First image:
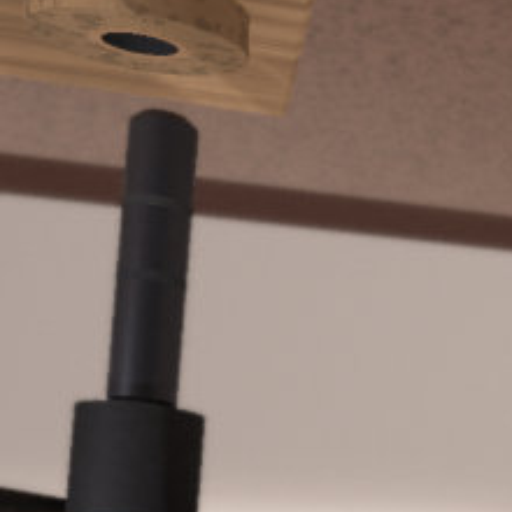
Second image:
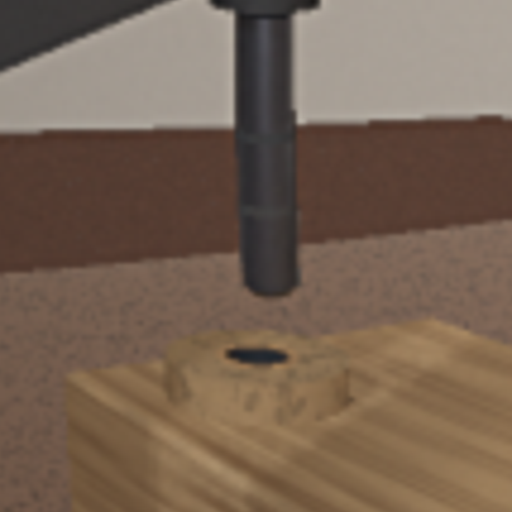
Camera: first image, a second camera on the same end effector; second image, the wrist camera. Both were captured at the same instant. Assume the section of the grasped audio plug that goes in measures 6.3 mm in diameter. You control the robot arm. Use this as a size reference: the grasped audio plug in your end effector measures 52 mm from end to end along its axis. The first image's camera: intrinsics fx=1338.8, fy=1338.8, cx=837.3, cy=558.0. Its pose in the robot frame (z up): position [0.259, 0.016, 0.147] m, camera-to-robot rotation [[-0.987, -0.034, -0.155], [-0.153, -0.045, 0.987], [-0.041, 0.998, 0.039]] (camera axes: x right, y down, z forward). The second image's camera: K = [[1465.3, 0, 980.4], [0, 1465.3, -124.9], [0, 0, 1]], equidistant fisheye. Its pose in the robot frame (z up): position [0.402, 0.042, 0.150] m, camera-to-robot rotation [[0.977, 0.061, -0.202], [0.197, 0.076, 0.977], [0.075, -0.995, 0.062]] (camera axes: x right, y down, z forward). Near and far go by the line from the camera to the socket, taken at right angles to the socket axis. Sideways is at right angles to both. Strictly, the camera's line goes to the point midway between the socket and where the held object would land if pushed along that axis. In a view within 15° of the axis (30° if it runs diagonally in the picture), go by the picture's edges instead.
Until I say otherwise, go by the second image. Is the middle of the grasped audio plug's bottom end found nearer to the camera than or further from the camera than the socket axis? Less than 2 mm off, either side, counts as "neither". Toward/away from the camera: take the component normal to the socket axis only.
Further

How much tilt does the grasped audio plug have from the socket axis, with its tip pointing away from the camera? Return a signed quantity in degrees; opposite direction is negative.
6

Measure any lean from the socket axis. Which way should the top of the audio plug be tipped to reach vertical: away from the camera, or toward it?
away

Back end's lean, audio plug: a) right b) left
b

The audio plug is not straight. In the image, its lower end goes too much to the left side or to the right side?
right
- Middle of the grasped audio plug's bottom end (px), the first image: (165, 117)
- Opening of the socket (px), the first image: (140, 43)
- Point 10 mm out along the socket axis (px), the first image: (138, 147)
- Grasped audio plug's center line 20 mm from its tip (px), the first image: (149, 312)
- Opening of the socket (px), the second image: (257, 356)
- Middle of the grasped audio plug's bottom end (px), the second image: (271, 291)
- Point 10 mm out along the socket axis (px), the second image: (257, 260)
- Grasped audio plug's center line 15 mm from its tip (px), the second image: (265, 151)
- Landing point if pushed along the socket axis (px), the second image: (271, 346)
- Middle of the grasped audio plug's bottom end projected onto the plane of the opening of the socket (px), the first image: (166, 57)

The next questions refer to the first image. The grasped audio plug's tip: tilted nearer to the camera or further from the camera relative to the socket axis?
Further

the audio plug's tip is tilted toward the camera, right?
no

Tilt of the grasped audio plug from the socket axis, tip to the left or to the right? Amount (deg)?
3° right

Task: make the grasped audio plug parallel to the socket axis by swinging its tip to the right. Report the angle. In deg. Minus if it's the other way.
-3
